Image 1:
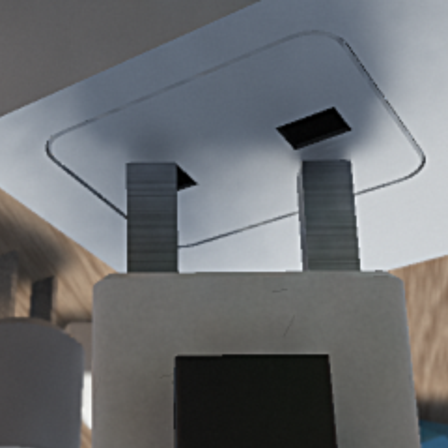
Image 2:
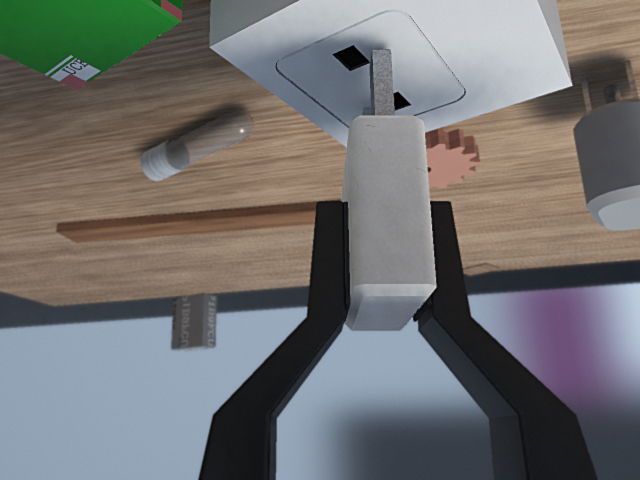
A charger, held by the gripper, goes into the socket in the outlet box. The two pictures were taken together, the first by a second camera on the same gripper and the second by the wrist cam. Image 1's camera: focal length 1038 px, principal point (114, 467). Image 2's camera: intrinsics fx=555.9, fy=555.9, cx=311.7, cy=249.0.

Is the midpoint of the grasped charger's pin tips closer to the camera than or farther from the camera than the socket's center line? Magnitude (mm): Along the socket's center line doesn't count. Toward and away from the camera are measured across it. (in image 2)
0 mm
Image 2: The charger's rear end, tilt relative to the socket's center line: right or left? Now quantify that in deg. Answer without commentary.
1° left
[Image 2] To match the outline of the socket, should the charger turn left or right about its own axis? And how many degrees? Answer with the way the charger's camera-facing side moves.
34° left
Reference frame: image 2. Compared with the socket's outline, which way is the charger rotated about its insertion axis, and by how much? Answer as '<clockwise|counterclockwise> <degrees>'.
clockwise 34
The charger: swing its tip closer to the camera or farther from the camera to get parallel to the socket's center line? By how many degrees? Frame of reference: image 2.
2° closer
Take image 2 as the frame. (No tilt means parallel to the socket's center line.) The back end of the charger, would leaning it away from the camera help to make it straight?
Yes
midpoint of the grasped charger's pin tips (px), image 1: (236, 168)
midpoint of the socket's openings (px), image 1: (235, 157)
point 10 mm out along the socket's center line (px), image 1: (234, 226)
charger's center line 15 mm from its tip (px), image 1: (241, 272)
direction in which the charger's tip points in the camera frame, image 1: [0.00, -0.94, 0.33]
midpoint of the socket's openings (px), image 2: (374, 81)
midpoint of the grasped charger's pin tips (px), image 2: (374, 87)
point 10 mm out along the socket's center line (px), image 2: (377, 118)
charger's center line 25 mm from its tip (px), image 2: (378, 182)
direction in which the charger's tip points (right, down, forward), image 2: [0.00, -0.94, 0.33]
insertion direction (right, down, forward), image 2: [-0.03, -0.96, 0.29]
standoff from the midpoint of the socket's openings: 2 mm
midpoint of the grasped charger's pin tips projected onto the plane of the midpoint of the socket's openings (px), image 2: (374, 81)
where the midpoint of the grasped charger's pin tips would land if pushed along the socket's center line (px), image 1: (236, 156)
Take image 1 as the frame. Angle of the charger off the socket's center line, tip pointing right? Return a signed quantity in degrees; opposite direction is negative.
-2
